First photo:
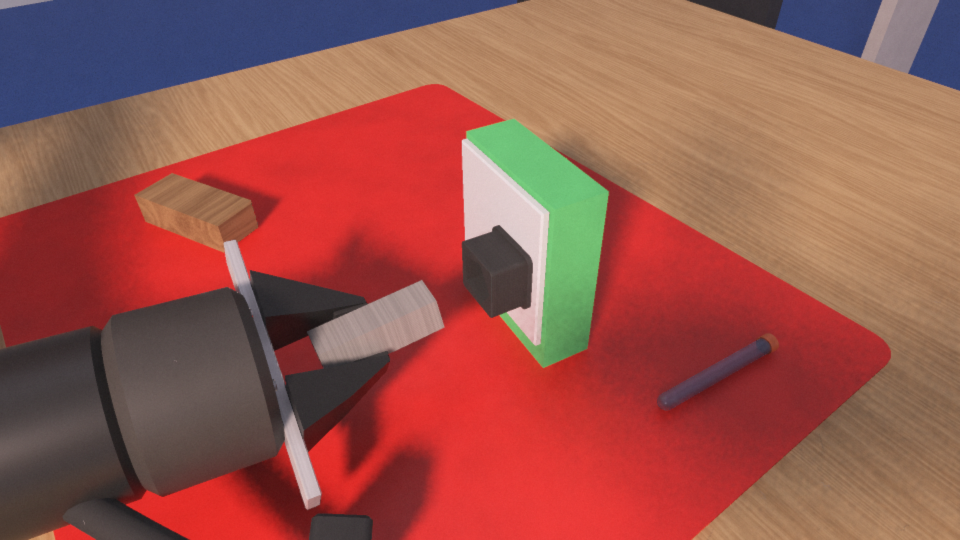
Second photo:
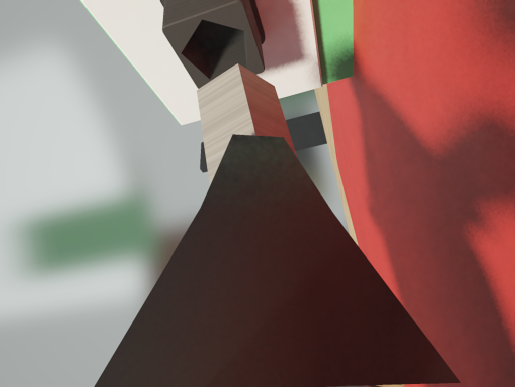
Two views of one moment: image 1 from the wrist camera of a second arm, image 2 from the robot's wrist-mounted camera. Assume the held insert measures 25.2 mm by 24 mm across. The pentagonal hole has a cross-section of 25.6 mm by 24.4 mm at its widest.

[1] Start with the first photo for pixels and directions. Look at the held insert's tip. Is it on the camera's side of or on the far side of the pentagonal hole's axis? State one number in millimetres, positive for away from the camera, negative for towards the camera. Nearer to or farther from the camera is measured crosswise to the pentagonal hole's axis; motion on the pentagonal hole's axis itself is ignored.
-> 3.9

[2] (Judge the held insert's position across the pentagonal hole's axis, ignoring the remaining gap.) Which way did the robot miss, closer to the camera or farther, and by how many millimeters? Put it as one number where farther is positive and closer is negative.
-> +3.9 mm

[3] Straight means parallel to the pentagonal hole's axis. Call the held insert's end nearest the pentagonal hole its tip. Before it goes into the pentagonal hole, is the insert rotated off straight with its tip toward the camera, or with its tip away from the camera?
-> It's rotated with its tip toward the camera.

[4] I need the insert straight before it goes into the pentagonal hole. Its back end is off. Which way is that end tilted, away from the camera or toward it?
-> Away from the camera.

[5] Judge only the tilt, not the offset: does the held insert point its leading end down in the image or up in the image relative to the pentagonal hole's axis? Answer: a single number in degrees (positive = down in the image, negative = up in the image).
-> -4.5

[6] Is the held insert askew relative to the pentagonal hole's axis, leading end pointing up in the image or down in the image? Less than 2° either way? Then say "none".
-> Up

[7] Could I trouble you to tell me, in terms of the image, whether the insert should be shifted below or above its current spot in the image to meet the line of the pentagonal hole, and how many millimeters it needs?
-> Above, 4.0 mm

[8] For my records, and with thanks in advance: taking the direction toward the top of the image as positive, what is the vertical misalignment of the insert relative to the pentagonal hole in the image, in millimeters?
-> -4.0 mm

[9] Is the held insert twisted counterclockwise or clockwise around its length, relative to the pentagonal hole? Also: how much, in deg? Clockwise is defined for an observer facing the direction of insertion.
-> Clockwise, 22.2°
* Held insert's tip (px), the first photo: (431, 304)
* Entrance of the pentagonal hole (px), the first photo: (476, 279)
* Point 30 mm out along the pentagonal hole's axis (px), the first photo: (421, 299)
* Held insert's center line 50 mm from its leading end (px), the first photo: (335, 349)
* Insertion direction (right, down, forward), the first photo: [0.88, -0.32, 0.36]
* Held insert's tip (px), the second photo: (236, 98)
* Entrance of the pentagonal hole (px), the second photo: (217, 52)
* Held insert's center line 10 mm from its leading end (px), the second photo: (241, 120)
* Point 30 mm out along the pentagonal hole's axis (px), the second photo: (220, 114)
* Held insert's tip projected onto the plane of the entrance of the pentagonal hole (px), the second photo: (232, 47)
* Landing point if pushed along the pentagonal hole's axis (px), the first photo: (476, 288)

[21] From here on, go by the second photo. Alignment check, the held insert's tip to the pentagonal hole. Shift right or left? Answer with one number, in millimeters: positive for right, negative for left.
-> -5.4

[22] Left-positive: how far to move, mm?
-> 5.4 mm
